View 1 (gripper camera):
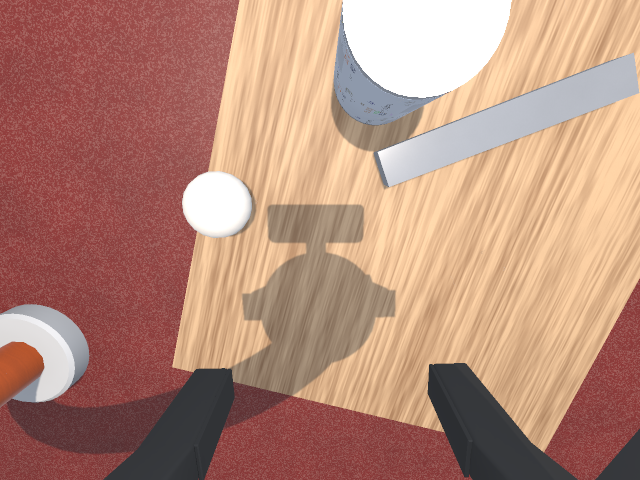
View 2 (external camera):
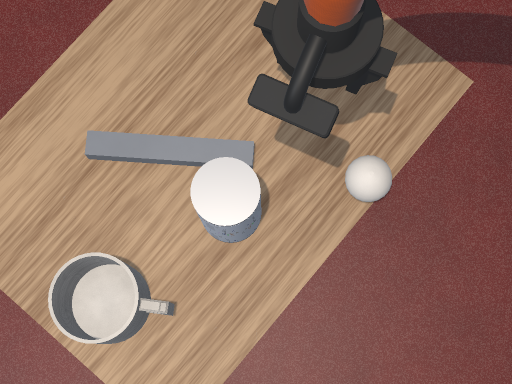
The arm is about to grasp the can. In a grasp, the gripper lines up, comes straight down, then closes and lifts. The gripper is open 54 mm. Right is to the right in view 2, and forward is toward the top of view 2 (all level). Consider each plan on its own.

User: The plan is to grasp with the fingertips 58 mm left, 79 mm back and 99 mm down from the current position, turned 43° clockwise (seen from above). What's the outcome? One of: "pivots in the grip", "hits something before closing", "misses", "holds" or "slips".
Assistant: slips

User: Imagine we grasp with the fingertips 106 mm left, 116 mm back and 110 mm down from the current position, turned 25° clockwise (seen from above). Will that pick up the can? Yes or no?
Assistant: No

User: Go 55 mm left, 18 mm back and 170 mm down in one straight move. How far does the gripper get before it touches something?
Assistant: About 155 mm
